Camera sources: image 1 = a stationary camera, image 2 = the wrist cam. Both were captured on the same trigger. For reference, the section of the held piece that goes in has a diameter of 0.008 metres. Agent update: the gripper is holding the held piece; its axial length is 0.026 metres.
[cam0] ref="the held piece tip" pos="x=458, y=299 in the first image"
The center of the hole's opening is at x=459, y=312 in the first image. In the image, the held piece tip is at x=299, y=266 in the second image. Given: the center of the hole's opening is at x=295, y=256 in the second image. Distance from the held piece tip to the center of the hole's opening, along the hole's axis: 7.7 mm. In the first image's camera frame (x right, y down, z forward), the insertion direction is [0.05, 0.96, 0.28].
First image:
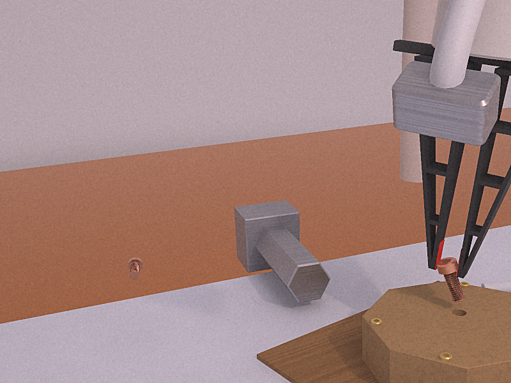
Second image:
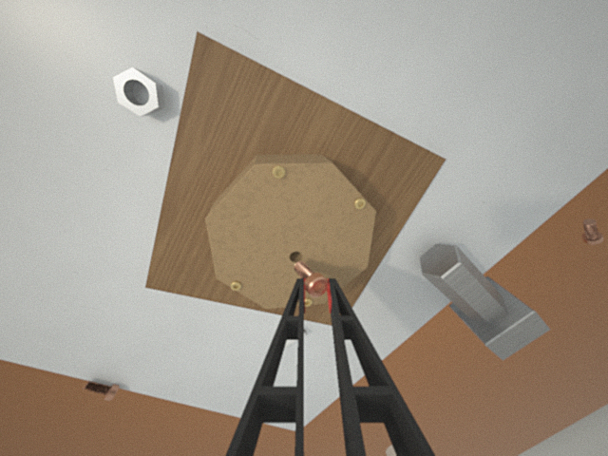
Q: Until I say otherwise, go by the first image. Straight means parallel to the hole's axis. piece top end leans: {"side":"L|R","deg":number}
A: {"side":"L","deg":18}

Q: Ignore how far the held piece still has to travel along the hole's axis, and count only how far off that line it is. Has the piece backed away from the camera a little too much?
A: Yes

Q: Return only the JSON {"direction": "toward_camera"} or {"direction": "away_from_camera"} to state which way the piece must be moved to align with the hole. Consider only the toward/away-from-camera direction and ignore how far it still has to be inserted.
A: {"direction": "toward_camera"}
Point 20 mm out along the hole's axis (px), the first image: x=460, y=282
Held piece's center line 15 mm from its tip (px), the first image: x=451, y=277
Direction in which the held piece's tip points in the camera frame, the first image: [0.35, 0.92, 0.19]
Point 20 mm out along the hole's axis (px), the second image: x=299, y=275
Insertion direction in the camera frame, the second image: [-0.14, -0.44, 0.89]
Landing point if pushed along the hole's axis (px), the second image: x=298, y=259
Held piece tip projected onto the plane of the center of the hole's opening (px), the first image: x=457, y=310
